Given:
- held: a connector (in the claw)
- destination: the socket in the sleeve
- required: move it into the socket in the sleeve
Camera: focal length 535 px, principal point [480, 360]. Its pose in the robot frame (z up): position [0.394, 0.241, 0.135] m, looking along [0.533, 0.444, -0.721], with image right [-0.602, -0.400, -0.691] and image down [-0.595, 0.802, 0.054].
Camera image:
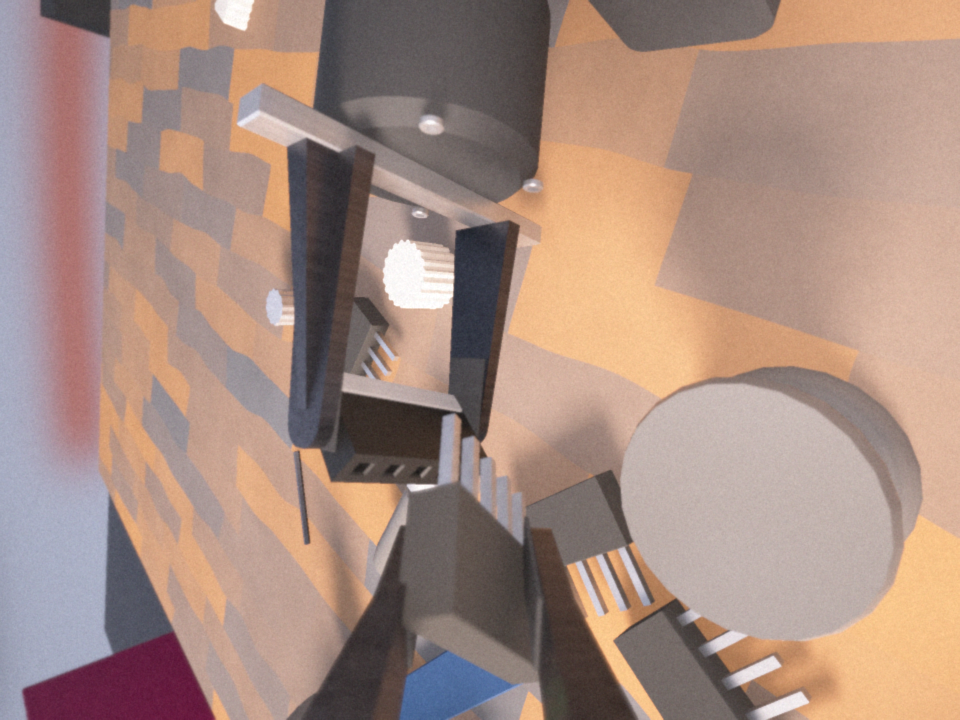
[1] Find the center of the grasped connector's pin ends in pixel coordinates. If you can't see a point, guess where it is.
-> [488, 460]
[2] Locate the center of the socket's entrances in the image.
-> [420, 472]
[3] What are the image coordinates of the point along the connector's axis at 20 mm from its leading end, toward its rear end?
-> [487, 558]
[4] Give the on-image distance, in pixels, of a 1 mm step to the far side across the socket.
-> 2.1
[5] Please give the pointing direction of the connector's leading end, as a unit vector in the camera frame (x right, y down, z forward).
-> [0.01, -0.74, 0.67]
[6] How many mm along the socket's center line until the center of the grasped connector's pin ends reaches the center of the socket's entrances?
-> 9.4 mm
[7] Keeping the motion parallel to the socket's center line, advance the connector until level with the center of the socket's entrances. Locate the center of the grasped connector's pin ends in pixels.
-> [469, 425]
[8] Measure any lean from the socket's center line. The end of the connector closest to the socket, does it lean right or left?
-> It leans right.
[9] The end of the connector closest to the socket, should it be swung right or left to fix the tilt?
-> It should be swung left.
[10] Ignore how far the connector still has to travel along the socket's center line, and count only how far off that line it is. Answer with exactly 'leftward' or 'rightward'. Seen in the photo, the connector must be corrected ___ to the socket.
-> leftward
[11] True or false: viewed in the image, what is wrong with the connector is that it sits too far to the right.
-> True
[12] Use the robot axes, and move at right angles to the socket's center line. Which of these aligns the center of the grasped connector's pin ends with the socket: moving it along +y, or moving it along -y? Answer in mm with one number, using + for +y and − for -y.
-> 15.9
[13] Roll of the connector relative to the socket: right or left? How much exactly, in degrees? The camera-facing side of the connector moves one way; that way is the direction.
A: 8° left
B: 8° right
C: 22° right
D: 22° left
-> C
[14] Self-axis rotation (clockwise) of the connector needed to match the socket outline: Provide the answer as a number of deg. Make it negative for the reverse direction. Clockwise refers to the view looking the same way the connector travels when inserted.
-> -22
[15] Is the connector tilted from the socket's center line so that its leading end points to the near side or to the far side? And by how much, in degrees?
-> 8° to the far side
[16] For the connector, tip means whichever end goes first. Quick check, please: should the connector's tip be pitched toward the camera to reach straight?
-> Yes
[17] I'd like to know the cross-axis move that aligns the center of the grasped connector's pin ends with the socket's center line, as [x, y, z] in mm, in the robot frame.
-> [2.9, 15.9, 4.2]
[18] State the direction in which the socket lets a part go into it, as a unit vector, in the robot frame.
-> [0.98, -0.14, -0.15]
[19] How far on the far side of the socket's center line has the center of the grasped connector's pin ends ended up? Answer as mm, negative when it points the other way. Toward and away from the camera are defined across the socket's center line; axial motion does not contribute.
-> -9.2
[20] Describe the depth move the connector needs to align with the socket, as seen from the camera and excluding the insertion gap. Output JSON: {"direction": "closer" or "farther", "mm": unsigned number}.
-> {"direction": "farther", "mm": 9.2}
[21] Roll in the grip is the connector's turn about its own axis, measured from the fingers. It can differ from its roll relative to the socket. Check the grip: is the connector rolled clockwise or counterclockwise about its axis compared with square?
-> Counterclockwise
